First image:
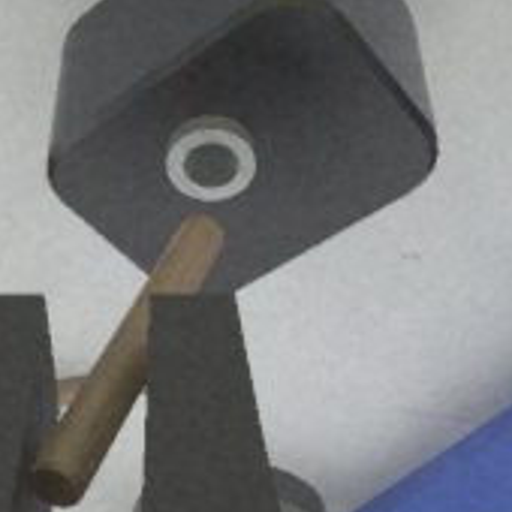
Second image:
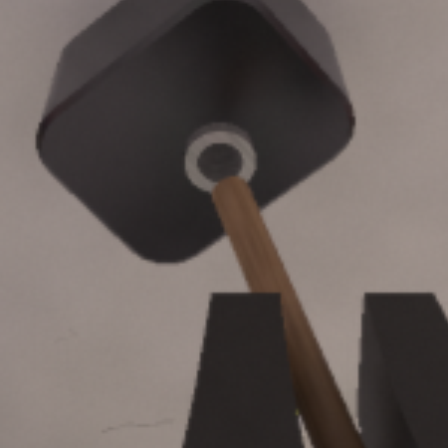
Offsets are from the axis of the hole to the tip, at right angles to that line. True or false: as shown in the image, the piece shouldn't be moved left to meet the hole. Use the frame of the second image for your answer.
False
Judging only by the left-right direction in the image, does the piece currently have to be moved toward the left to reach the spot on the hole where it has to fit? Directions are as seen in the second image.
Yes
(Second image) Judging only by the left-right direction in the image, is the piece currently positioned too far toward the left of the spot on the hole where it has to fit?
No
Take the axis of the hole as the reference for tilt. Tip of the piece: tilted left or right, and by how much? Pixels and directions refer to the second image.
Left by 15°
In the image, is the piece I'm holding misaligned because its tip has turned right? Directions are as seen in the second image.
No
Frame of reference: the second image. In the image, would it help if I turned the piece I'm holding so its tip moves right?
Yes
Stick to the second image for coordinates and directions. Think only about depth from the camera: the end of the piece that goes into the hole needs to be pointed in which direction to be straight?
Away from the camera
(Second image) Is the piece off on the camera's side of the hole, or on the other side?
the camera's side
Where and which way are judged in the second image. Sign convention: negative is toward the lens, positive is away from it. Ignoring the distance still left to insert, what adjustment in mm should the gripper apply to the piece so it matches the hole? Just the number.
1.6
